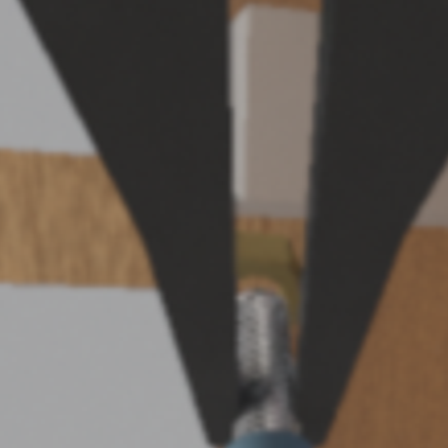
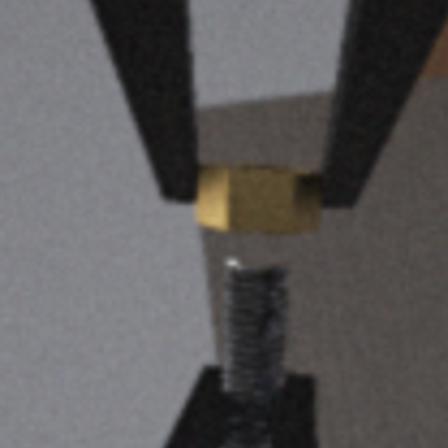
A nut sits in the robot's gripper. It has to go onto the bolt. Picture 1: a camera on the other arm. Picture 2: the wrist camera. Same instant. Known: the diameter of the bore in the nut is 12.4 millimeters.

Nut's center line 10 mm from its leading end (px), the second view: [261, 168]
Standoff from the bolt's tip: 5 mm
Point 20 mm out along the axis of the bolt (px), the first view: [254, 252]
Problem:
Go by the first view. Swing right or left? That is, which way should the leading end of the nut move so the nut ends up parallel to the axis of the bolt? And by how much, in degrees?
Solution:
2° right
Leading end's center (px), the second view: [257, 226]
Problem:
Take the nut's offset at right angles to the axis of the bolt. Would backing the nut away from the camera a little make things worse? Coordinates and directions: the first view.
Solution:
Yes
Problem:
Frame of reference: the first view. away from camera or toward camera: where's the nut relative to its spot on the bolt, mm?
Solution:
away from camera, 2 mm
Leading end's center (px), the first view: [255, 304]
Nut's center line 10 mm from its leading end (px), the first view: [254, 276]
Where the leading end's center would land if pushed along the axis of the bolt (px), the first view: [256, 321]
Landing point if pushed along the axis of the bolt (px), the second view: [256, 255]
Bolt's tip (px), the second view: [257, 258]
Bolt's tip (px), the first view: [258, 312]
